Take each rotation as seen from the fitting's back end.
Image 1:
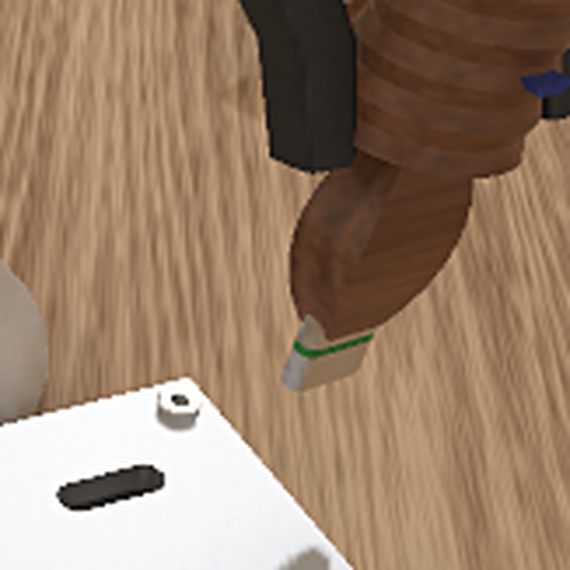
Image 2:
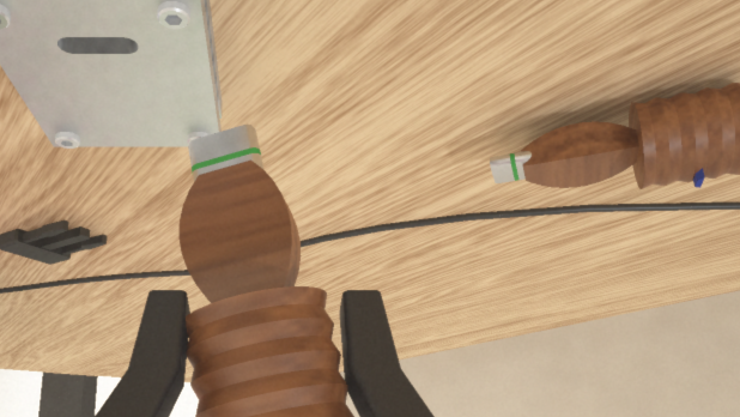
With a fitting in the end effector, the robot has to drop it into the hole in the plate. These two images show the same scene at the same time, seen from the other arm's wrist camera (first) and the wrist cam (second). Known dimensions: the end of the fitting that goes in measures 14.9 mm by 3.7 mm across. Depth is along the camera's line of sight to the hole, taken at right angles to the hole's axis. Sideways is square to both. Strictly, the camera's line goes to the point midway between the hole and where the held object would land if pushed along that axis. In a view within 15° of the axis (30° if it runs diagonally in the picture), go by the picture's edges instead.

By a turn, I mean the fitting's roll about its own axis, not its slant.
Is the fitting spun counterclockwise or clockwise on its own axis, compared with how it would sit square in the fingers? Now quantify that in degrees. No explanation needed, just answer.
counterclockwise, 13 degrees
